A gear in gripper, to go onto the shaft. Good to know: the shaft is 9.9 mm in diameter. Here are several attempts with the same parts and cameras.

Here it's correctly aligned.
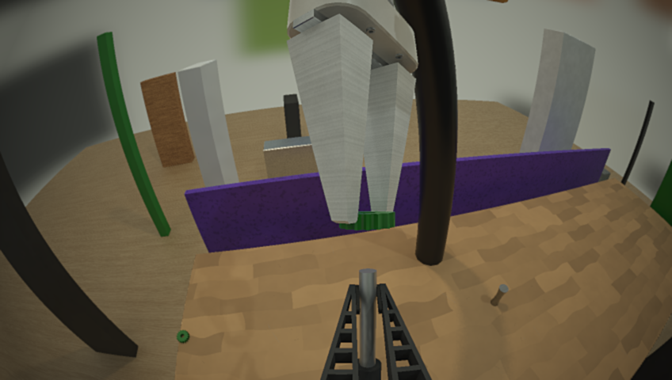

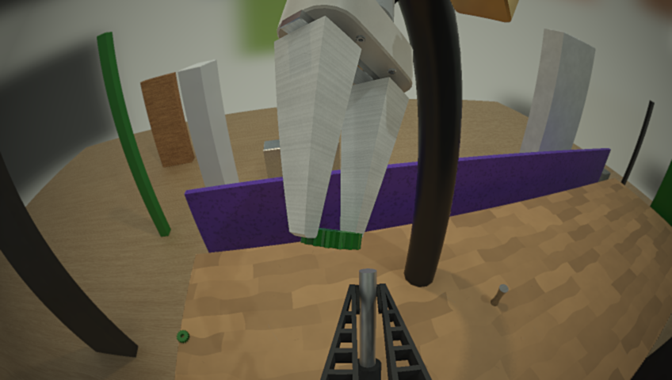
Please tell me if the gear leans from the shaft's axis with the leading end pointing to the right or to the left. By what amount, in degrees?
7.5° left

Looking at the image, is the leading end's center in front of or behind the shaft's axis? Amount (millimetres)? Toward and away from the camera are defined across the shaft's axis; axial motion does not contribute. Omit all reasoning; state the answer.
12 mm in front

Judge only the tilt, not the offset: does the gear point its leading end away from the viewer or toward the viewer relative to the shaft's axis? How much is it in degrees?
5.5° toward

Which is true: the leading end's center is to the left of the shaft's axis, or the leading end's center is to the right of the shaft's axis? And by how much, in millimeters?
19 mm left
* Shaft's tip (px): (367, 270)
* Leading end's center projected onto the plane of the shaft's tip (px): (331, 277)

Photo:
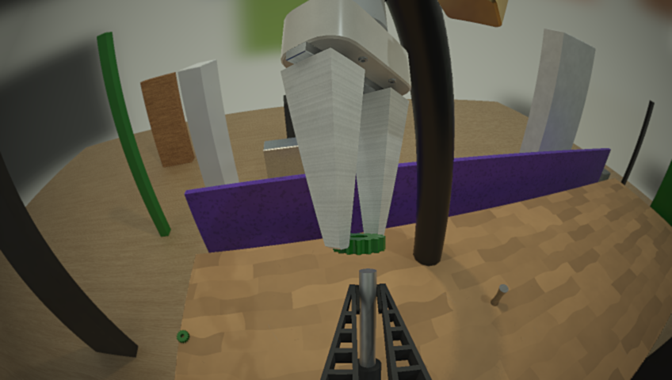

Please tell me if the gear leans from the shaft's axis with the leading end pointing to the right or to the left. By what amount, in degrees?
0.0°

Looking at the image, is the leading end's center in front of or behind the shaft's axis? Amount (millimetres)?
8 mm behind

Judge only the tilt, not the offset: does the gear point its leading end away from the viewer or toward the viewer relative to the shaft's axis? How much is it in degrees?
0.0°

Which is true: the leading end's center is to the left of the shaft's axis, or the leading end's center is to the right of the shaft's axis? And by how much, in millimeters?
5 mm left
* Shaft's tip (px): (367, 270)
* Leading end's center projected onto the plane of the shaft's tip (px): (359, 267)

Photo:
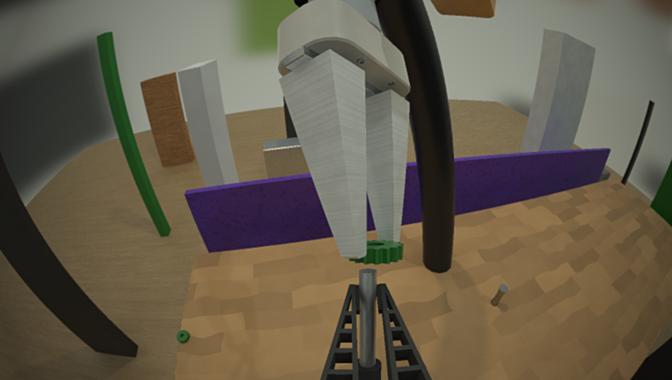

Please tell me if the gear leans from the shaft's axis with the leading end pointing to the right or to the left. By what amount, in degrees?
0.0°

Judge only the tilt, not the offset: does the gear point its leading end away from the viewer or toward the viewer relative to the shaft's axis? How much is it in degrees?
0.0°

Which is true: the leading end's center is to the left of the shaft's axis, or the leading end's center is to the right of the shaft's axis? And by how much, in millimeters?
4 mm right
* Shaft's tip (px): (367, 270)
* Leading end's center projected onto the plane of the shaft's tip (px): (375, 270)

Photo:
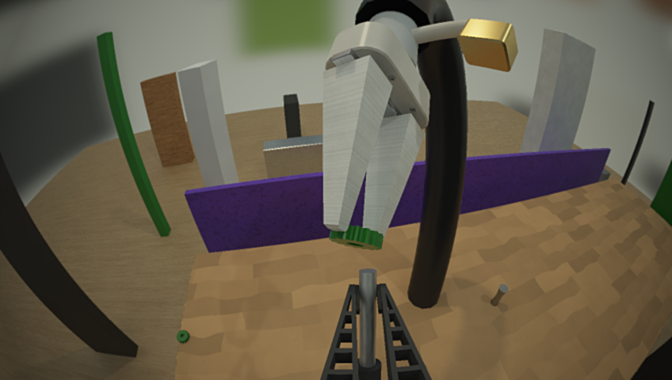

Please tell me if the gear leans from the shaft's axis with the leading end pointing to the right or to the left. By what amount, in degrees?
11.6° left

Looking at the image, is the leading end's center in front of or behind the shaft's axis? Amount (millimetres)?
5 mm behind

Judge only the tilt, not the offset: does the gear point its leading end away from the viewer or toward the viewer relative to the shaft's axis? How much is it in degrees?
18.1° toward

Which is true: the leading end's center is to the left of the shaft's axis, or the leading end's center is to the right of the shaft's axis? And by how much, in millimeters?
7 mm left
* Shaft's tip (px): (367, 270)
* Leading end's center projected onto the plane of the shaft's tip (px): (355, 268)

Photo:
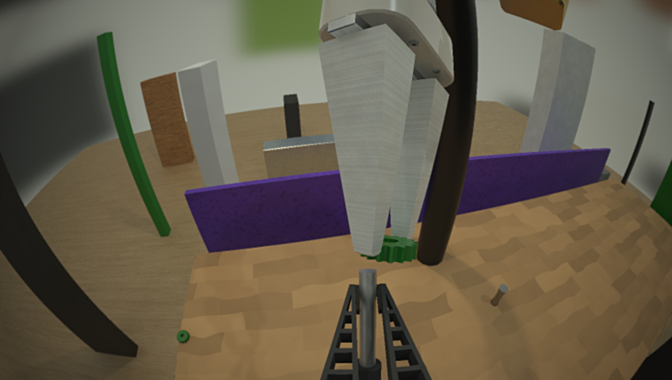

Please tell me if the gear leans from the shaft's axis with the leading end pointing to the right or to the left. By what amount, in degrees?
5.1° left

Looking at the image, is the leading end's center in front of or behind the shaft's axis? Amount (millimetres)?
7 mm in front

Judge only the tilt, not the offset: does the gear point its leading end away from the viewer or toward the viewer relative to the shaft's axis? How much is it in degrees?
2.9° away

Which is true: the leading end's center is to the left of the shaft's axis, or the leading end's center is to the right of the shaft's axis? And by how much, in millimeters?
11 mm right
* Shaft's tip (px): (367, 270)
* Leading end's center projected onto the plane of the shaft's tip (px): (387, 274)

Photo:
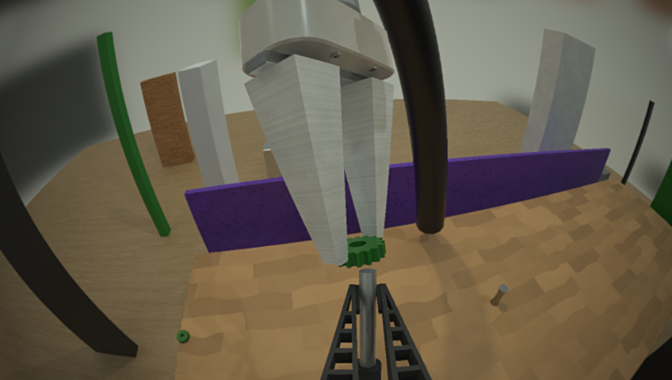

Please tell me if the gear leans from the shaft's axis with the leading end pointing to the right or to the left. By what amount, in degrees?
7.3° right

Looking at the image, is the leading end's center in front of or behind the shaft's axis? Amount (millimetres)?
3 mm behind

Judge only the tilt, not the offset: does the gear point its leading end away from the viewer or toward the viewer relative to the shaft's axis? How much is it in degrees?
8.8° away

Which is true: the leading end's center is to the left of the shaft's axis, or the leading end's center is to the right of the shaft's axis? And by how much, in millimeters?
5 mm left
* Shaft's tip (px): (367, 270)
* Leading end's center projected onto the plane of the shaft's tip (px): (359, 269)
